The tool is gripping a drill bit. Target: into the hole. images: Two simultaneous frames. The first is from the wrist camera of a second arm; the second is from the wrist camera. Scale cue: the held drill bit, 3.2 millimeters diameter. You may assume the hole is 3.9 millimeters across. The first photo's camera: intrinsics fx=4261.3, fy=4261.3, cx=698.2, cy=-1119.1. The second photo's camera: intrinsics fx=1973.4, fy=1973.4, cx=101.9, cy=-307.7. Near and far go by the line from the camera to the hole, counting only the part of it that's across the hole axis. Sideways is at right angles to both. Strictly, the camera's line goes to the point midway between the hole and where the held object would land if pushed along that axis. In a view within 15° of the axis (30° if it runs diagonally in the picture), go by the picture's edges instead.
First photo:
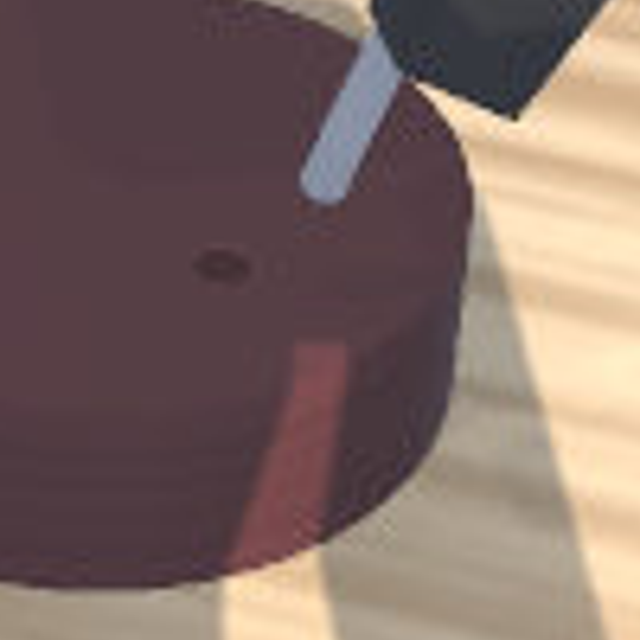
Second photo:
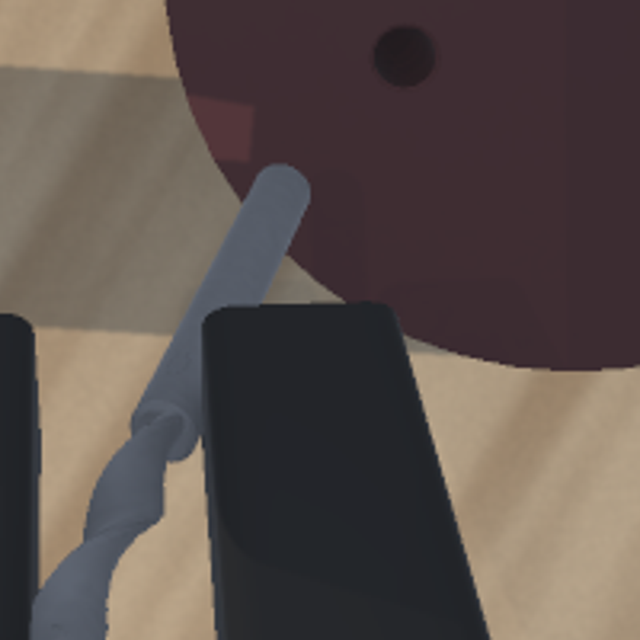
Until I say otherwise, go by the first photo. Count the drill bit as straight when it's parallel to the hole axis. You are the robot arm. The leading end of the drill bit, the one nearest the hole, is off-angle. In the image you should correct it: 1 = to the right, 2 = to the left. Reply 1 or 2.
1
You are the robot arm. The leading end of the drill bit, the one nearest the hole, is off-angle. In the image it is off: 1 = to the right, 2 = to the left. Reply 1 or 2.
2
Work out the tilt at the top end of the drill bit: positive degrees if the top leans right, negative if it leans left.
+14°
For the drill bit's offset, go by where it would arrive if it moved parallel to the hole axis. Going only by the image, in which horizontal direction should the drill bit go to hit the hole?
Leftward
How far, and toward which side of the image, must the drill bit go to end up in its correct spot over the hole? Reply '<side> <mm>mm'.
left 6.2mm
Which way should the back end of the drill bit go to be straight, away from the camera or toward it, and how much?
Away from the camera, 16 degrees.
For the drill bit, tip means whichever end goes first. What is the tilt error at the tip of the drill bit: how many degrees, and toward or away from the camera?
16° away from the camera
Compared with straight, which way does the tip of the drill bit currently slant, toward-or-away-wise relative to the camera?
Away from the camera
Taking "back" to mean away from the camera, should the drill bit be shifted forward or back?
back
